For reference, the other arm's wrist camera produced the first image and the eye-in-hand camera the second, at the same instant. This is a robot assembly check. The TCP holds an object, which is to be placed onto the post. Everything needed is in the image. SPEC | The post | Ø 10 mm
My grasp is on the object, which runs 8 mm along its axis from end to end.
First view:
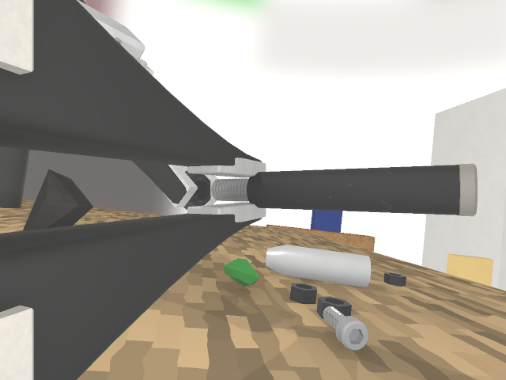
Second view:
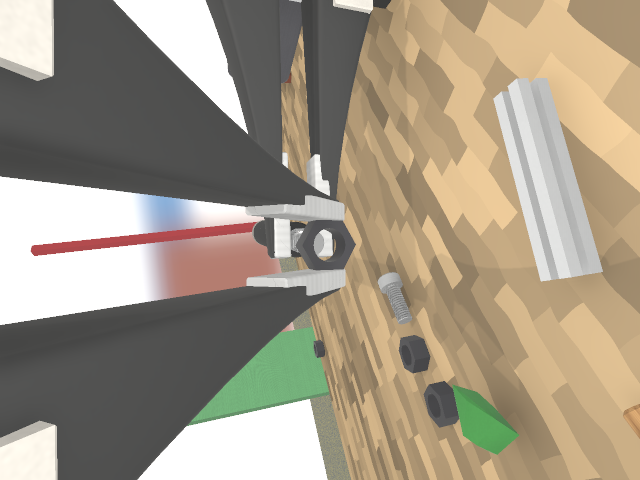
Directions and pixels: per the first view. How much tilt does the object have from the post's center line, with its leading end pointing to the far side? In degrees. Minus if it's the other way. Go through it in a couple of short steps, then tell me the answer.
Leading end at (200, 190)
10 mm back along its center line: (183, 190)
If it were straight, that would be at (185, 190)
The difference has a component of 1.1 px to the near side
At about 1.49 px/mm, that's 1.1 / 1.49 = 0.7 mm
Its tail end leans asin(0.7 / 10) = 4° that way, so its leading end points to the far side
Answer: 4
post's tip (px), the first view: (217, 189)
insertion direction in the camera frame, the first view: [0.85, 0.00, -0.53]
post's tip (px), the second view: (312, 243)
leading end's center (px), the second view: (321, 245)
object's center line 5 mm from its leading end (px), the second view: (326, 245)
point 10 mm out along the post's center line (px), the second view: (320, 245)
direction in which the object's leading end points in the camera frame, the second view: [-0.32, 0.01, 0.95]
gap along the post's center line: 10.0 mm
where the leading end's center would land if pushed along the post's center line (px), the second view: (312, 243)
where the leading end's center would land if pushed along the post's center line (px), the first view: (217, 190)
